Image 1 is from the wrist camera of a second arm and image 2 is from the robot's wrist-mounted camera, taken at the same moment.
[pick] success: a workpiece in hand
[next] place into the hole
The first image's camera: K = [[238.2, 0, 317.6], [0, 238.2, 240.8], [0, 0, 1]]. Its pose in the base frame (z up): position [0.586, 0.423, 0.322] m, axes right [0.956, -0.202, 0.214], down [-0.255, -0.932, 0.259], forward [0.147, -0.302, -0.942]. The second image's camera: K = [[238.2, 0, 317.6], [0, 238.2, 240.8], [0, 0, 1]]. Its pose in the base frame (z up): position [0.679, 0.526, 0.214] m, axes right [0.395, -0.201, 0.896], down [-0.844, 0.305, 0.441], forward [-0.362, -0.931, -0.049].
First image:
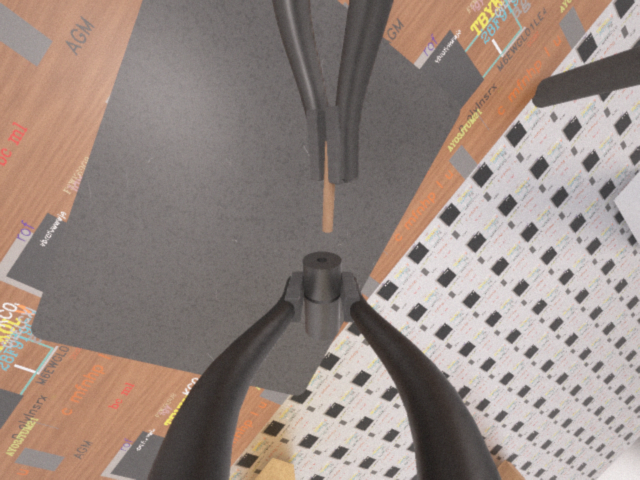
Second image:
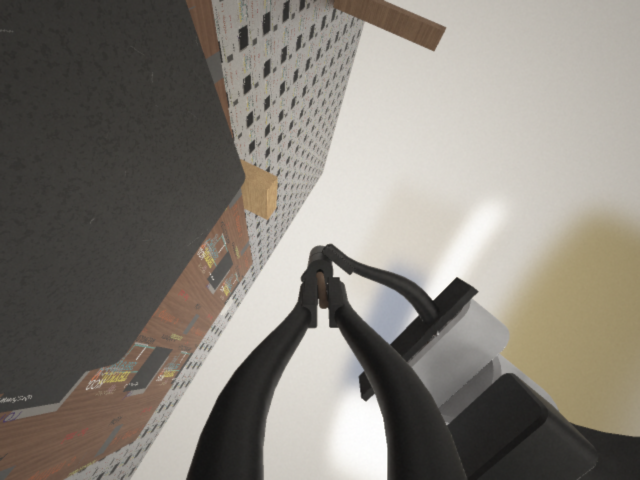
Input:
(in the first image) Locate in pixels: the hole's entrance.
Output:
x=322, y=259
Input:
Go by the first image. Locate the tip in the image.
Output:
x=327, y=230
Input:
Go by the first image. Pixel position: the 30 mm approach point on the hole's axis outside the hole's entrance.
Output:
x=321, y=198
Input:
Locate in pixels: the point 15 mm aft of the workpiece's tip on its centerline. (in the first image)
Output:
x=328, y=198
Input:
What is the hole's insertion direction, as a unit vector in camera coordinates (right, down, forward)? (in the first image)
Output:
[0.01, 0.92, 0.39]
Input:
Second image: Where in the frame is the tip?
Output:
x=319, y=275
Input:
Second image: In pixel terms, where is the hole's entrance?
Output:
x=320, y=272
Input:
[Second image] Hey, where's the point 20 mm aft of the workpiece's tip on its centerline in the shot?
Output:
x=321, y=288
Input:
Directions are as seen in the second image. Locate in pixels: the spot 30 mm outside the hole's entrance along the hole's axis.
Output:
x=319, y=290
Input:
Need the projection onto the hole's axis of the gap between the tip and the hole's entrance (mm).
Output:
14.3
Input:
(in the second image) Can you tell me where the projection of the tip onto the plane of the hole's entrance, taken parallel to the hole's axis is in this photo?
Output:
x=319, y=268
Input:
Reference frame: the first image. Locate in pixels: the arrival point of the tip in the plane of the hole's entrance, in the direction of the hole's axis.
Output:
x=327, y=257
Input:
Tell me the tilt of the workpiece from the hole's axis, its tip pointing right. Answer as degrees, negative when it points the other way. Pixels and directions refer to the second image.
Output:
-3
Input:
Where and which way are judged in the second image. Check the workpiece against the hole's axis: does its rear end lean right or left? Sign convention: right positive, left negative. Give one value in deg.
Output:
3
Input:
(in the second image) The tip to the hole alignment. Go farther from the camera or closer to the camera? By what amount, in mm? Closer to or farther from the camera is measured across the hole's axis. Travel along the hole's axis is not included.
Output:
3.2 mm farther
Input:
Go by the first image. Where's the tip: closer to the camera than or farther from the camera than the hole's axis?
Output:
Farther
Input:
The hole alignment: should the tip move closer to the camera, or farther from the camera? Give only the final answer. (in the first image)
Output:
Closer
